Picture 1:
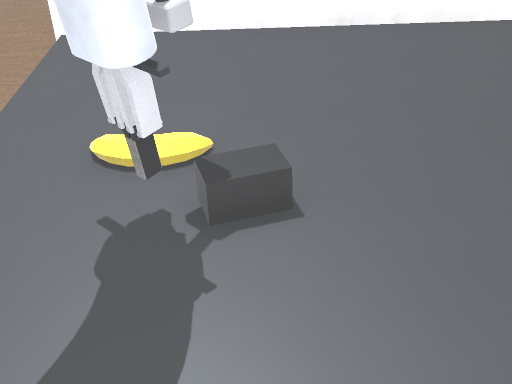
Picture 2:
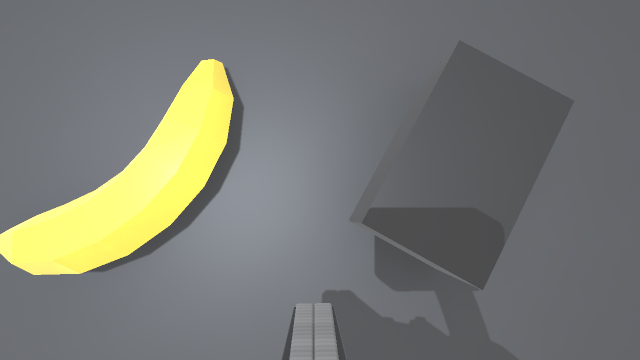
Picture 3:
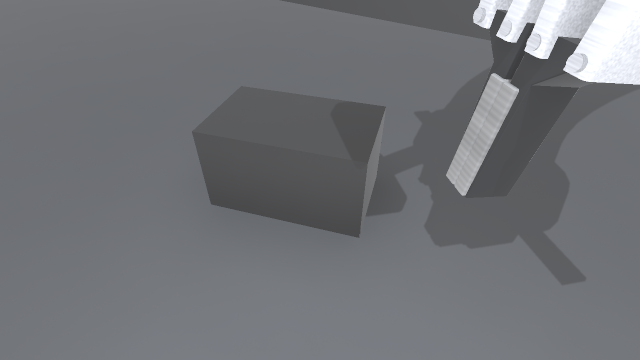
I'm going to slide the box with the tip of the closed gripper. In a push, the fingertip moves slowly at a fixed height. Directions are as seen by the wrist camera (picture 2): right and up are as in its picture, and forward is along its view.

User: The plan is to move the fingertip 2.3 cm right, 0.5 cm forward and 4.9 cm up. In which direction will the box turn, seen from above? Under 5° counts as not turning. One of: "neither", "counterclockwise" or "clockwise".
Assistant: clockwise

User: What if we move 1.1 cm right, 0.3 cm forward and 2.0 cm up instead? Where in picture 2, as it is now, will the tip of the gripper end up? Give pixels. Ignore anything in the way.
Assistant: (344, 275)

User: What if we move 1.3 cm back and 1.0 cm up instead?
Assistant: (313, 319)

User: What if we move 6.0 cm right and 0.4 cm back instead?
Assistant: (481, 336)
